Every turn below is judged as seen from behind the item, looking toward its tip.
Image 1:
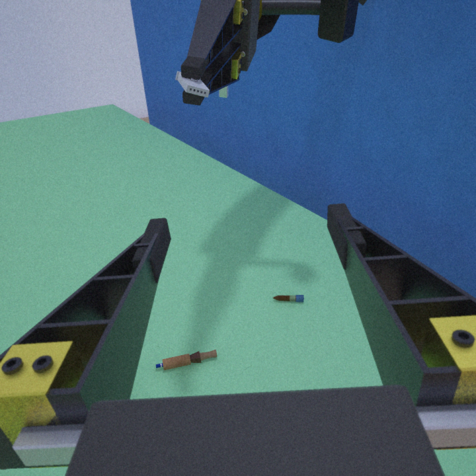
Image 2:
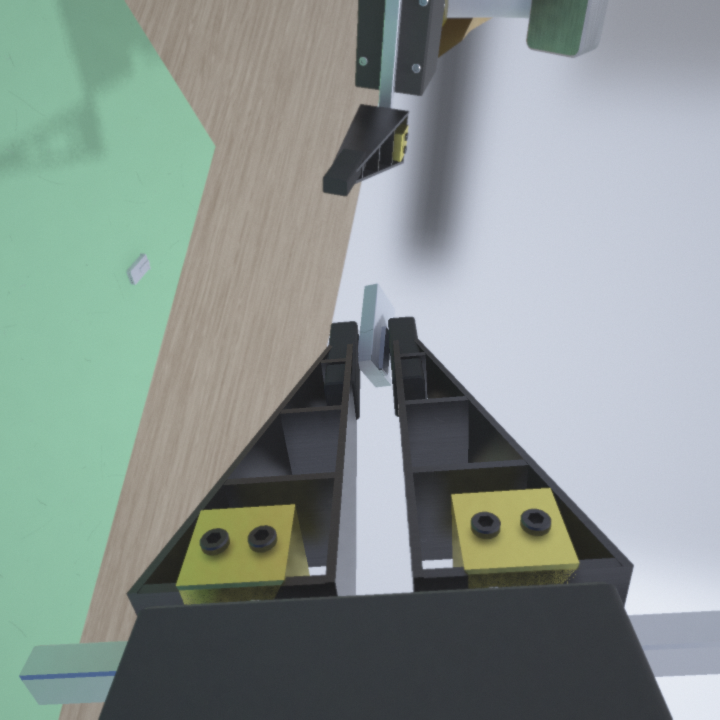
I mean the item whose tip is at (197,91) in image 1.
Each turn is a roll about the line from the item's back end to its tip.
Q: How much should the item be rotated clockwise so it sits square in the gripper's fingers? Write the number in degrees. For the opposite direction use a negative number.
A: 19

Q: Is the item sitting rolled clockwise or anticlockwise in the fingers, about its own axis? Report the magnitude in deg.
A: anticlockwise, 19 degrees
